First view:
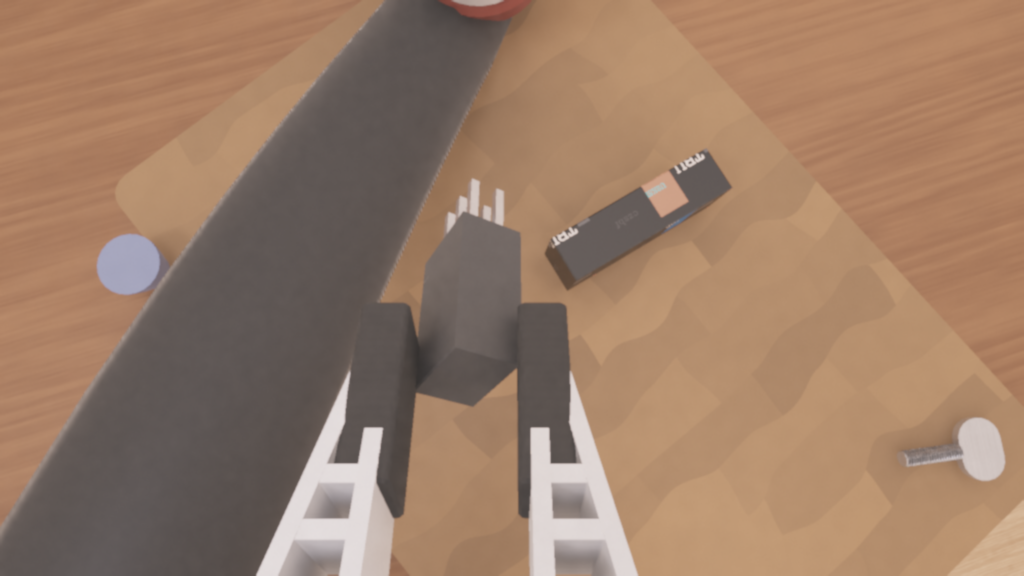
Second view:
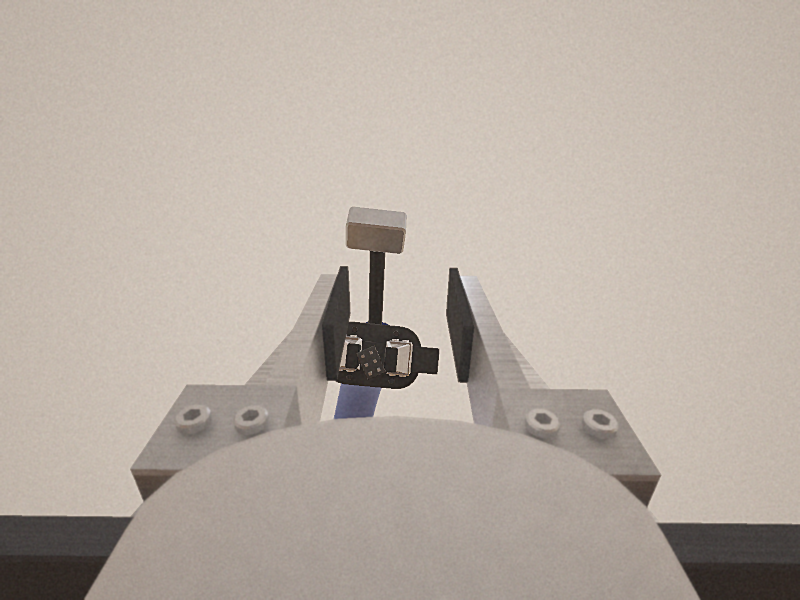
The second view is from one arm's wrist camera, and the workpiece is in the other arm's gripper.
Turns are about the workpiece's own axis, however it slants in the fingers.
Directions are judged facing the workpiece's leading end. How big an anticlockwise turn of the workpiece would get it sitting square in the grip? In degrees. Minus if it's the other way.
-29
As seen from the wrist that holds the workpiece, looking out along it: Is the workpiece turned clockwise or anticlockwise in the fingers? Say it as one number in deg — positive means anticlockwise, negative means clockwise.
-29
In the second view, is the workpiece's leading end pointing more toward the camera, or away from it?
Toward
